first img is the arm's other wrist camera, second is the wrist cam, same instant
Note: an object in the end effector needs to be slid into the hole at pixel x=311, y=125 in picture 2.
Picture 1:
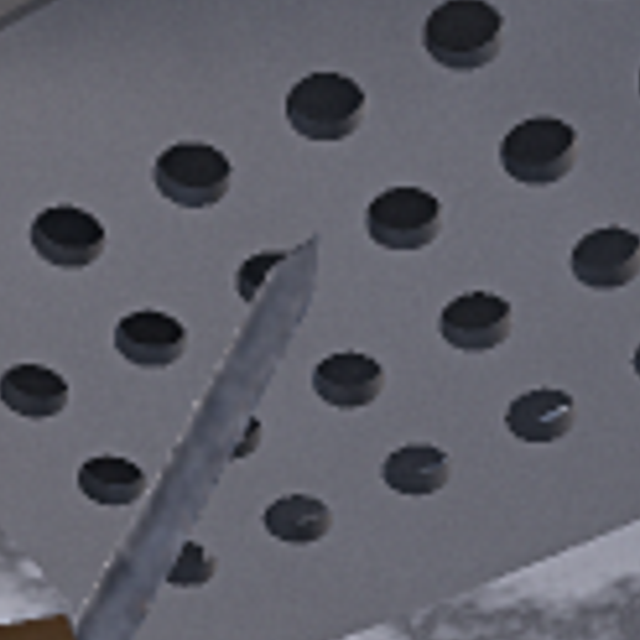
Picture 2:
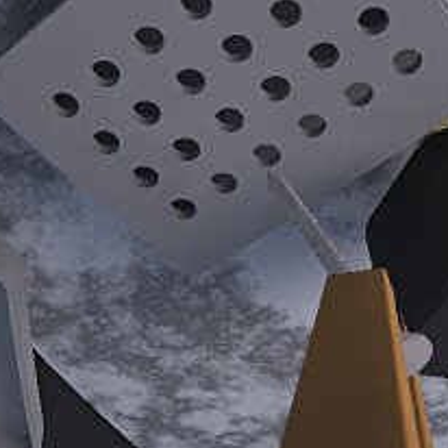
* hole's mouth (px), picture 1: [193, 175]
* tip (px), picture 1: [316, 234]
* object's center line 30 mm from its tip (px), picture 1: [149, 548]
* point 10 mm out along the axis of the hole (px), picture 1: [181, 250]
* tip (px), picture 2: [268, 172]
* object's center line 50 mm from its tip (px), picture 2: [386, 331]
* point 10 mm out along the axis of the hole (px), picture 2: [316, 155]
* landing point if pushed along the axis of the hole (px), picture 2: [265, 139]
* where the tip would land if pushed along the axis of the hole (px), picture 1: [319, 154]
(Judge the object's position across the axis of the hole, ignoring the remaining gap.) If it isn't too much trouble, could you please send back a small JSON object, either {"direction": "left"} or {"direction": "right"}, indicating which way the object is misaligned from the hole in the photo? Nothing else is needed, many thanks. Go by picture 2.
{"direction": "left"}
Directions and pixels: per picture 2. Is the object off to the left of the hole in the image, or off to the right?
It's off to the left.
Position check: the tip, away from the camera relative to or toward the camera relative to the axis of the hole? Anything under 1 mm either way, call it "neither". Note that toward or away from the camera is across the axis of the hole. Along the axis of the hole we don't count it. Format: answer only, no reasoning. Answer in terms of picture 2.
away
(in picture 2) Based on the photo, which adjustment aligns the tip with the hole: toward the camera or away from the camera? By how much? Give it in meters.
toward, 0.002 m
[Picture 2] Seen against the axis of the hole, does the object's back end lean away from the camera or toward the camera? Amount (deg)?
toward, 8 deg
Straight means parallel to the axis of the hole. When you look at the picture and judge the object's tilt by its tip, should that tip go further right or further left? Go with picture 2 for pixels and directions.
The tip should go further right.
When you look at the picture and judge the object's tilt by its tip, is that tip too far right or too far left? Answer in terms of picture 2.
The tip is too far left.
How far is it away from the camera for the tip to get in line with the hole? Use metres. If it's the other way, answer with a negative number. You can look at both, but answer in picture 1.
0.003
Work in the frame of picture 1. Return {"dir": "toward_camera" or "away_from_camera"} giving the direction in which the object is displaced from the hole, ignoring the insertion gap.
{"dir": "toward_camera"}
